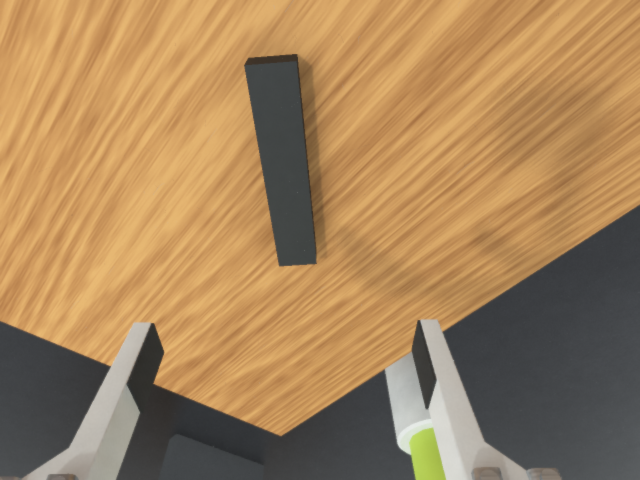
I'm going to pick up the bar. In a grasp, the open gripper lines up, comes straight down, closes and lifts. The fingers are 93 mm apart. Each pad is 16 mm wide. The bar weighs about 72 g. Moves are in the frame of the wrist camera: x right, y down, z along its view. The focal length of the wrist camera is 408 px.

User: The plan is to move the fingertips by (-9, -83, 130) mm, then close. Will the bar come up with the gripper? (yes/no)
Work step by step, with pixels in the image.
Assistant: Open fingertips: (220, 170) and (356, 169)
Their height above the table: 10 mm
Way in: clear.
The fingers overlap it by 8 mm from their tips.
Width at the pads: 30 mm
Once gripped, the pads press on it head-on.
Weight: about 72 g
Center of mass: (286, 174), 4 mm horizontally from the middle of where it's gripped
The pads can hold that.
Answer: yes

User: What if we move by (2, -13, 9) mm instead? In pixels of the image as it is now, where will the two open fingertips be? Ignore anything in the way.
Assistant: (173, 298) and (412, 296)

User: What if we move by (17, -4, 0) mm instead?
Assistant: (207, 325) and (461, 322)
